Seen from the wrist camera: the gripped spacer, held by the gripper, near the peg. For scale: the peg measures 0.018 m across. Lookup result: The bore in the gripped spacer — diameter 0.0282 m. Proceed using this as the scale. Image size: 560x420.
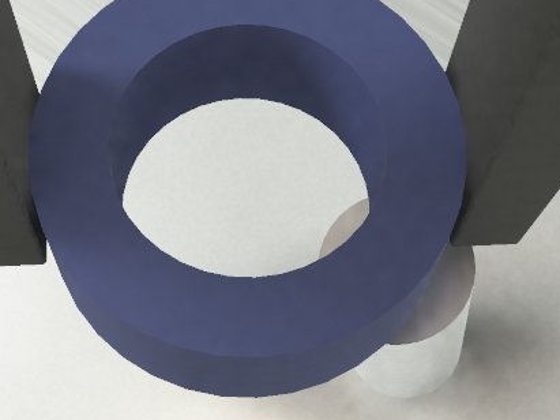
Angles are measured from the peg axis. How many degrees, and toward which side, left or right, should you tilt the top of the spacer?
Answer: 9.0 degrees, left
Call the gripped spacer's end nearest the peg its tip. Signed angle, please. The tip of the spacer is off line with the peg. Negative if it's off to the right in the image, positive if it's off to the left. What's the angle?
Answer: 9.0°
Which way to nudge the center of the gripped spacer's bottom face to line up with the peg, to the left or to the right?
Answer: Right
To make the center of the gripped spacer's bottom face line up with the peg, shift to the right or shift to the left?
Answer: Right
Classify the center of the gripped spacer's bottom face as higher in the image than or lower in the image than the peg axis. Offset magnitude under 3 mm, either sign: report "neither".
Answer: Higher
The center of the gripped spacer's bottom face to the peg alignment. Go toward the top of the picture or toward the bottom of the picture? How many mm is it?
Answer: 6.1 mm down
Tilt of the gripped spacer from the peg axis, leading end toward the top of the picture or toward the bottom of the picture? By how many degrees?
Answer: 7.6 deg down
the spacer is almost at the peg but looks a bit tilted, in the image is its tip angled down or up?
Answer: its tip is angled down.
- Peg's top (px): [395, 267]
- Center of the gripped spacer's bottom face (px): [245, 208]
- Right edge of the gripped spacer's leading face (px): [439, 212]
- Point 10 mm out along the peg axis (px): [393, 247]
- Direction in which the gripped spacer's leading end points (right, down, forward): [0.00, 0.34, 0.94]
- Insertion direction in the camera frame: [0.16, 0.22, 0.96]
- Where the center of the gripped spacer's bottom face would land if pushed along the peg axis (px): [253, 221]
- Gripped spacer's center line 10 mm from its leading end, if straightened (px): [232, 183]
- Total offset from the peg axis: 17.7 mm
